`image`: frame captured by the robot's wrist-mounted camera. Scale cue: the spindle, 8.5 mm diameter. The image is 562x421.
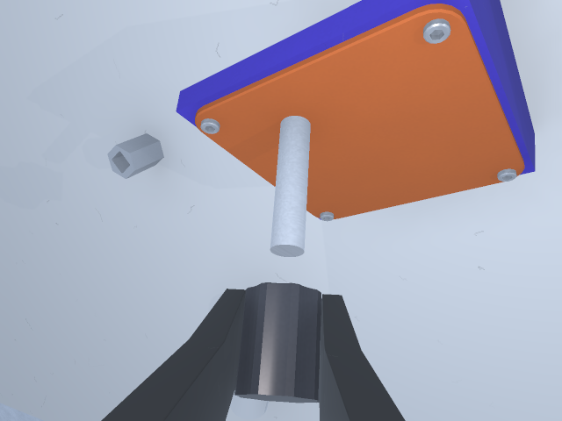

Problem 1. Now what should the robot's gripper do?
It's lined up and straight, so slide it straight on.
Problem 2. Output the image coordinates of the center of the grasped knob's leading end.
x=284, y=293
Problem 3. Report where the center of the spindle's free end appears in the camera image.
x=287, y=251
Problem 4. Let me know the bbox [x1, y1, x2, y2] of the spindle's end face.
[270, 244, 304, 257]
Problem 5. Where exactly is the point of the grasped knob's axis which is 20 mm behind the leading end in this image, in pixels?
x=278, y=382
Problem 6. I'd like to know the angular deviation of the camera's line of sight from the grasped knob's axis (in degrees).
74°
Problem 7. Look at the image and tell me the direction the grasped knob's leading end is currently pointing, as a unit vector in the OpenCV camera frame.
[0.07, -0.90, 0.43]
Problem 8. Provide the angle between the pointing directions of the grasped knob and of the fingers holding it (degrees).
52°
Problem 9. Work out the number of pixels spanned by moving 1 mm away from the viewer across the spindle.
1.5
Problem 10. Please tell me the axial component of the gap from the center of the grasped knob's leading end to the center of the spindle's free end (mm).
10.9 mm
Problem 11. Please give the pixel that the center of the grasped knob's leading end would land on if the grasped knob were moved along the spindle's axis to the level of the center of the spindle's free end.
x=287, y=251
